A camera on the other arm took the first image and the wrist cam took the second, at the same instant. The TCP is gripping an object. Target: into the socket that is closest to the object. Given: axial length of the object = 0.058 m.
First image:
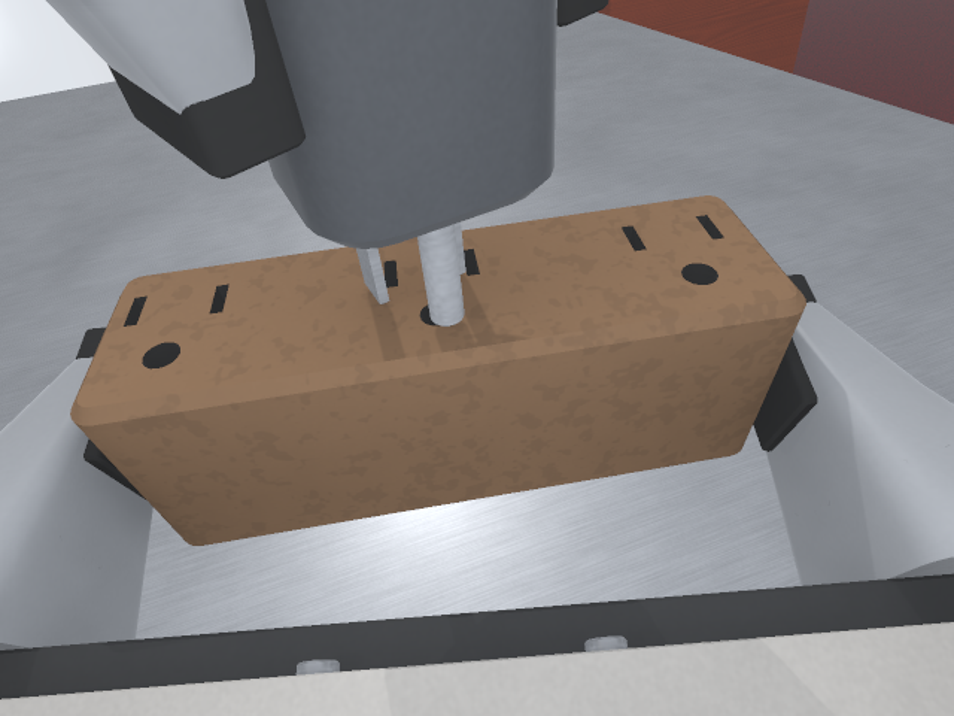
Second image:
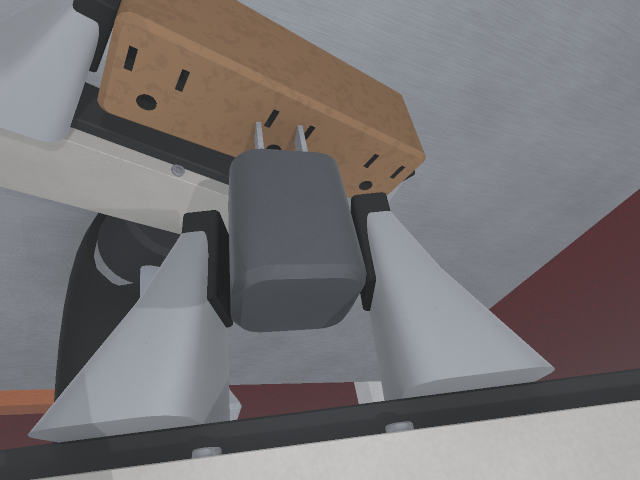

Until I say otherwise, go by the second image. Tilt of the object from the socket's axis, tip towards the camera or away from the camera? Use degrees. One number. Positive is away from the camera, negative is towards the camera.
2
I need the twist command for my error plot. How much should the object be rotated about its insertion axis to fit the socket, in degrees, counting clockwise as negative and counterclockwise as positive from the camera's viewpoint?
-21°
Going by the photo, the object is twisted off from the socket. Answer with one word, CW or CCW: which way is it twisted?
CCW
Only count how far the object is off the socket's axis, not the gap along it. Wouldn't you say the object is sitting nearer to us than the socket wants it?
No
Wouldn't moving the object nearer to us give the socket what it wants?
Yes
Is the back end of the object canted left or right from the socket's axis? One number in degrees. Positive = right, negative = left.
2
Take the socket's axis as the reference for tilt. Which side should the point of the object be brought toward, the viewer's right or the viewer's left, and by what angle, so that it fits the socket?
The viewer's right, 2°
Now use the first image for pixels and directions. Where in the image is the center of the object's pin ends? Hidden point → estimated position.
(430, 296)
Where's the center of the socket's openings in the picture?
(433, 288)
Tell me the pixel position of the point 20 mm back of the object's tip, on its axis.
(409, 167)
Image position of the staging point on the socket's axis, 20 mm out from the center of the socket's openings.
(414, 165)
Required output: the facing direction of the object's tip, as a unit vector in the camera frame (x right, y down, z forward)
[0.07, 0.72, 0.69]
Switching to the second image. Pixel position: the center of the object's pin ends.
(276, 144)
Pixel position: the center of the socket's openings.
(282, 138)
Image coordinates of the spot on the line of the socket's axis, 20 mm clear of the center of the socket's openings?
(286, 184)
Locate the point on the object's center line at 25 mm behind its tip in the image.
(284, 201)
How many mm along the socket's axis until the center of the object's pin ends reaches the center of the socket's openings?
0.7 mm
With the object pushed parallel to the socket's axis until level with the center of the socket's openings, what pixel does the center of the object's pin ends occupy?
(276, 143)
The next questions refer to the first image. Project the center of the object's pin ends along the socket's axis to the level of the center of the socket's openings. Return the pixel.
(430, 300)
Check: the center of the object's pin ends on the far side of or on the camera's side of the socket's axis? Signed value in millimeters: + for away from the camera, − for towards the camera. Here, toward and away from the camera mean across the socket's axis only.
-2.7
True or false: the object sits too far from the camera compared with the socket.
False
